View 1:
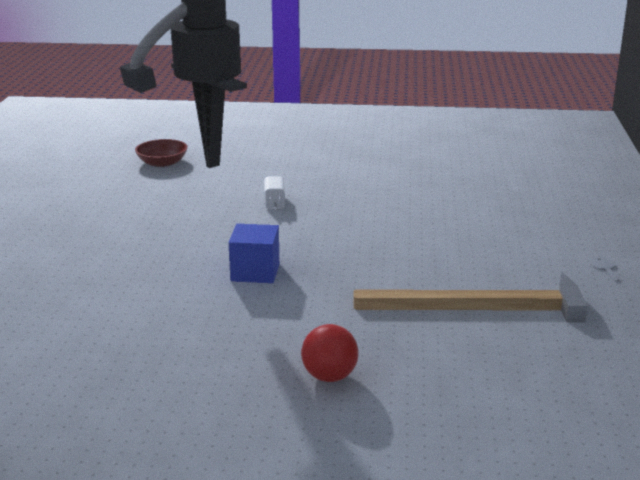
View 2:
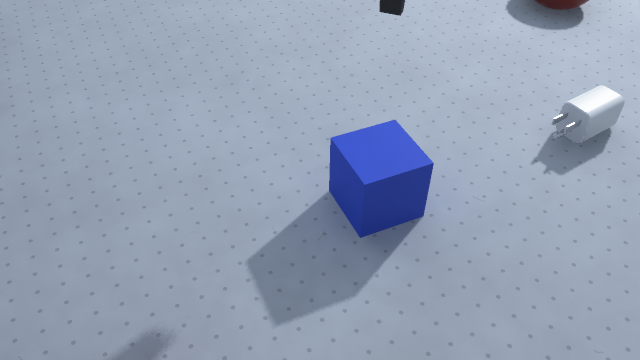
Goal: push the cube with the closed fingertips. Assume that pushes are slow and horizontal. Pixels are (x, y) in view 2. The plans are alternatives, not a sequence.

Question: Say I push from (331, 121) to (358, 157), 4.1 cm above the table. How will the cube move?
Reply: It slides, and turns counterclockwise by about 20° (seen from above).

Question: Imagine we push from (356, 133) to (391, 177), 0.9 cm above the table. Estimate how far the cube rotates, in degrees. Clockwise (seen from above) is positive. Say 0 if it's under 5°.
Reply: 29

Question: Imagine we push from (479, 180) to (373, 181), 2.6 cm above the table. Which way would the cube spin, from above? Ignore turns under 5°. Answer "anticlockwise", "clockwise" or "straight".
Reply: clockwise

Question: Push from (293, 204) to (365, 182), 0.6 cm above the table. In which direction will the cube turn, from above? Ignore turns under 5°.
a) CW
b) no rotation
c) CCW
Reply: a

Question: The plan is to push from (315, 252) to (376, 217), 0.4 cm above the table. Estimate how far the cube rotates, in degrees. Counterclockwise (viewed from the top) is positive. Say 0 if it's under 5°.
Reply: 30

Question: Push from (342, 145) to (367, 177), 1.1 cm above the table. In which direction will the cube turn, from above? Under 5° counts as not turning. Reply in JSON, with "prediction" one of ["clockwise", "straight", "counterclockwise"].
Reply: {"prediction": "straight"}
